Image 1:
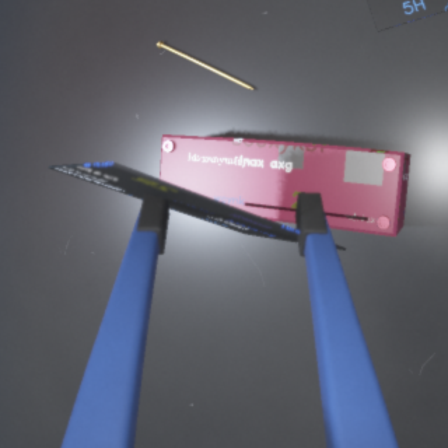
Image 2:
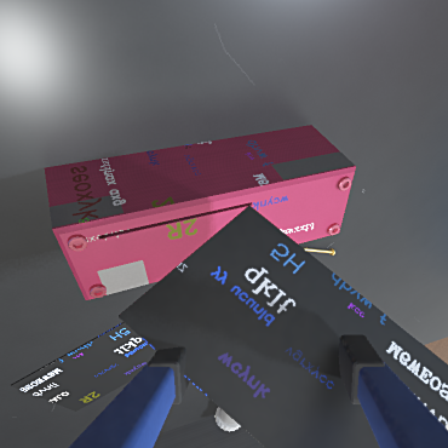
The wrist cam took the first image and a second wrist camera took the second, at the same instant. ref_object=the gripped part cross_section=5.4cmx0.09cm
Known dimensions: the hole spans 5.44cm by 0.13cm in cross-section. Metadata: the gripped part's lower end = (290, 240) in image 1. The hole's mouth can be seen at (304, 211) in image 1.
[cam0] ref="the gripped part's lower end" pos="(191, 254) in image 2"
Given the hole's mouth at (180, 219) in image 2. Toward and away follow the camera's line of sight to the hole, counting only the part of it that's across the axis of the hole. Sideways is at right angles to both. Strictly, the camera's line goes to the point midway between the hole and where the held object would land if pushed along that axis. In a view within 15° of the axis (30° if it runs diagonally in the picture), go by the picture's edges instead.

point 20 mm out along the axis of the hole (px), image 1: (289, 216)
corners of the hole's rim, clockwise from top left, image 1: (247, 202), (365, 217), (365, 220), (246, 205)
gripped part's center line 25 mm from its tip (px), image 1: (240, 223)
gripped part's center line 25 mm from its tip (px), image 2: (257, 309)
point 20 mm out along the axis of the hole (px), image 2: (197, 256)
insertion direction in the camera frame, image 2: [-0.41, -0.70, 0.59]
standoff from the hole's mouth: 26.8 mm
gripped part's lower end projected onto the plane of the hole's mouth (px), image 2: (167, 202)
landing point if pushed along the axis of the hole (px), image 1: (310, 231)
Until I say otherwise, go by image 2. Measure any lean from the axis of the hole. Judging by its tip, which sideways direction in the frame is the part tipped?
Left
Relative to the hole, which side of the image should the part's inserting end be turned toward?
Right
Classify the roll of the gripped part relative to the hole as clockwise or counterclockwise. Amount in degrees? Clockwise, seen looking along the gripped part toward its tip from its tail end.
0°
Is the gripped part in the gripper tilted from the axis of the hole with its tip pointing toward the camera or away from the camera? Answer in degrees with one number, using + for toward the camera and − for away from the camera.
26
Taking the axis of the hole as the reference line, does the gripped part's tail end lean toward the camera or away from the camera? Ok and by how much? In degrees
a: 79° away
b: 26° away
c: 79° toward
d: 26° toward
b
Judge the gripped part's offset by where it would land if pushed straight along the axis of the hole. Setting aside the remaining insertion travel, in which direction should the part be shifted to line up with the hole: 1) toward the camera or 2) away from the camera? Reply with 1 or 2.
2
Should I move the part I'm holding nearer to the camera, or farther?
I should move it farther.
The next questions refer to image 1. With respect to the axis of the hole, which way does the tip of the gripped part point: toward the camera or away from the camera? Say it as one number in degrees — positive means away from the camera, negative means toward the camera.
-20
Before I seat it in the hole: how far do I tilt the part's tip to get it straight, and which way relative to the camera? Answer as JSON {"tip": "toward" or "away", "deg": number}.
{"tip": "away", "deg": 20}
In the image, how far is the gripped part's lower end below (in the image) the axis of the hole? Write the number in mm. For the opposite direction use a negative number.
8.8
